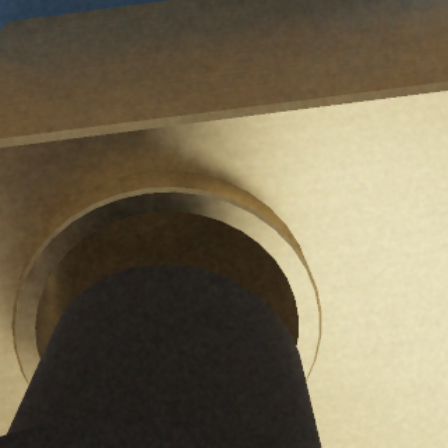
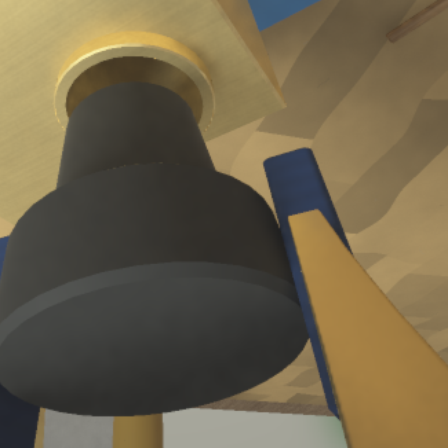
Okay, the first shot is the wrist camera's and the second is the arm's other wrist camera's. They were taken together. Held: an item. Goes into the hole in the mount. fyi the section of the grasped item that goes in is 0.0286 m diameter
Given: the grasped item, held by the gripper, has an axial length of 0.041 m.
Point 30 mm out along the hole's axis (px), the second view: (130, 240)
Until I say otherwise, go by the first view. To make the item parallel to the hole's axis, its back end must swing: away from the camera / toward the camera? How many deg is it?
Toward, 1 degree
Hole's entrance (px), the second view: (134, 110)
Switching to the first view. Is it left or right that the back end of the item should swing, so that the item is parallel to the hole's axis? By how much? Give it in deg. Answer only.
Right, 7 degrees
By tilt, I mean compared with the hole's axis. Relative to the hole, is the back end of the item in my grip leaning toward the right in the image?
No
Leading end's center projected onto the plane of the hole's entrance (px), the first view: (169, 334)
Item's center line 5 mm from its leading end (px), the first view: (169, 415)
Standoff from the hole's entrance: 7.0 mm
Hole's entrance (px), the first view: (167, 332)
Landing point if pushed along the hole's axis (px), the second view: (132, 110)
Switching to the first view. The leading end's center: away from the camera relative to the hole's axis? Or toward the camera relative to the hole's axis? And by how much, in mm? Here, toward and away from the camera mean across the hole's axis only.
Away, 0.3 mm
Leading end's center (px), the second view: (131, 134)
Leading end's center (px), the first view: (173, 378)
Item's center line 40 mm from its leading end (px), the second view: (154, 350)
